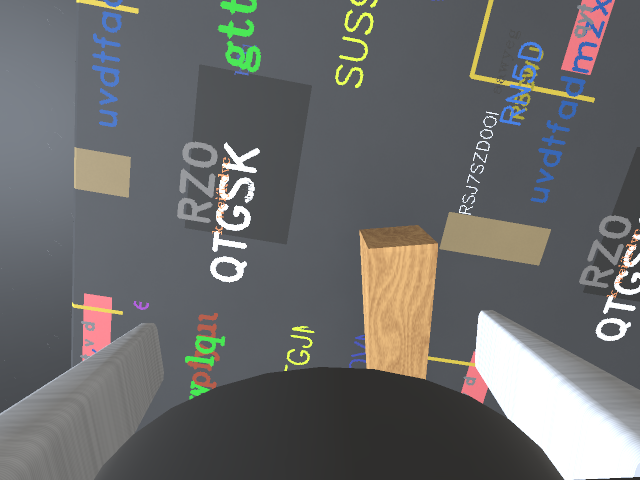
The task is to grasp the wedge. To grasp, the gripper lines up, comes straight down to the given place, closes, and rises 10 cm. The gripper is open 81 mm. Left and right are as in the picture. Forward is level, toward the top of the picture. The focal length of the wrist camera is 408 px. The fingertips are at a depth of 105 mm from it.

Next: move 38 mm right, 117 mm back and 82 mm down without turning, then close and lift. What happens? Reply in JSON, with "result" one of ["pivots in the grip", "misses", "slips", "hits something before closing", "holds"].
{"result": "misses"}

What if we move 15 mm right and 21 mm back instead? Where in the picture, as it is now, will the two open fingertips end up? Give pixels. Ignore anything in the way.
(223, 420) and (521, 408)
